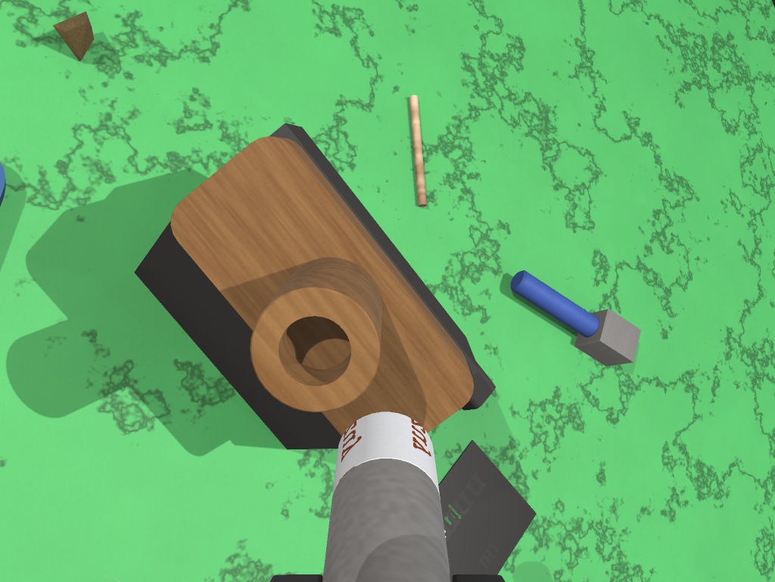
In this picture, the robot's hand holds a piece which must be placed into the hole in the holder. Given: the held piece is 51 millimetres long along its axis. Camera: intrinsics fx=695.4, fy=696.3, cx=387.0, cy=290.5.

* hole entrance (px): (314, 351)
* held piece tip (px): (385, 453)
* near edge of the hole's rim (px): (321, 316)
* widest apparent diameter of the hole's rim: 73 px
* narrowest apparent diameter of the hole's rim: 69 px
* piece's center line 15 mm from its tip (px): (386, 515)
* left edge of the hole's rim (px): (279, 344)
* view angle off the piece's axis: 30.8 degrees
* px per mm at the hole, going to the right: 4.3
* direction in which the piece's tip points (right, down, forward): [-0.01, -0.30, 0.95]
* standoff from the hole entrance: 58.4 mm
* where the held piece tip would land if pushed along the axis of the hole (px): (387, 345)

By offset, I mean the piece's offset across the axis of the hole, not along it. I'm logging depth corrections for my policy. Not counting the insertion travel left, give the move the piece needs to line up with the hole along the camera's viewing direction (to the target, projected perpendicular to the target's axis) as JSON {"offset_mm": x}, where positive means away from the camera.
{"offset_mm": 4.9}

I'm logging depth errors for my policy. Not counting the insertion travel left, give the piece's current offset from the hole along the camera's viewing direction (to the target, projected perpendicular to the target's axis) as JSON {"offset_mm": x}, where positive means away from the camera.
{"offset_mm": -4.9}

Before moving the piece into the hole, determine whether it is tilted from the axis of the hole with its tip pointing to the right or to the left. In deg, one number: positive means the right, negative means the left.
-1.8

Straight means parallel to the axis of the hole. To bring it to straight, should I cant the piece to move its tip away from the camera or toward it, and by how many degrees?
Tip away from the camera, 5.8°
